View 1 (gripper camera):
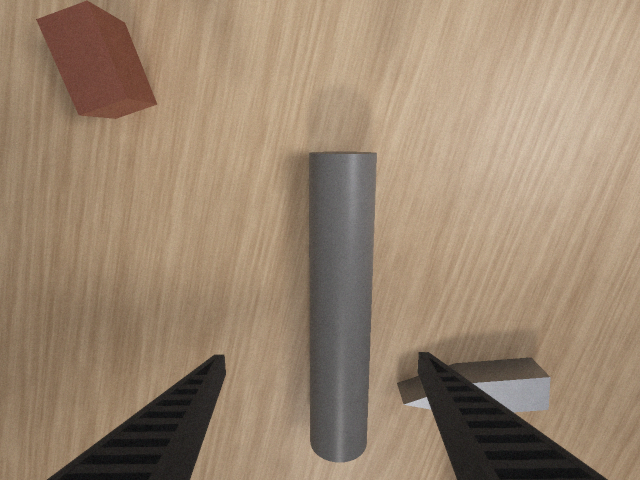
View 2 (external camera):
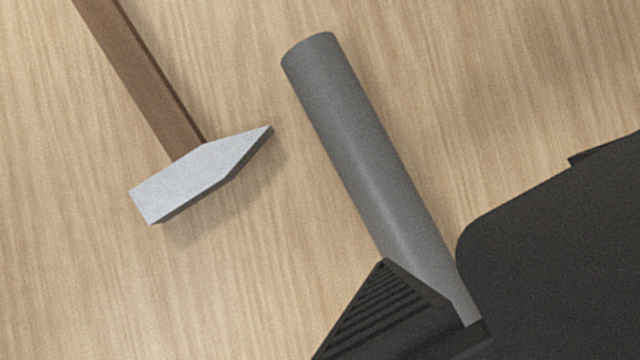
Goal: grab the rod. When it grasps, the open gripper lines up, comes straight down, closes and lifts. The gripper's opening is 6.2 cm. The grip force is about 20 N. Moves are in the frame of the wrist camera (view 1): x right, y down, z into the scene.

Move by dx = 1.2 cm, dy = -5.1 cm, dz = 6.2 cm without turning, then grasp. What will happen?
It slips out of the fingers as they lift.
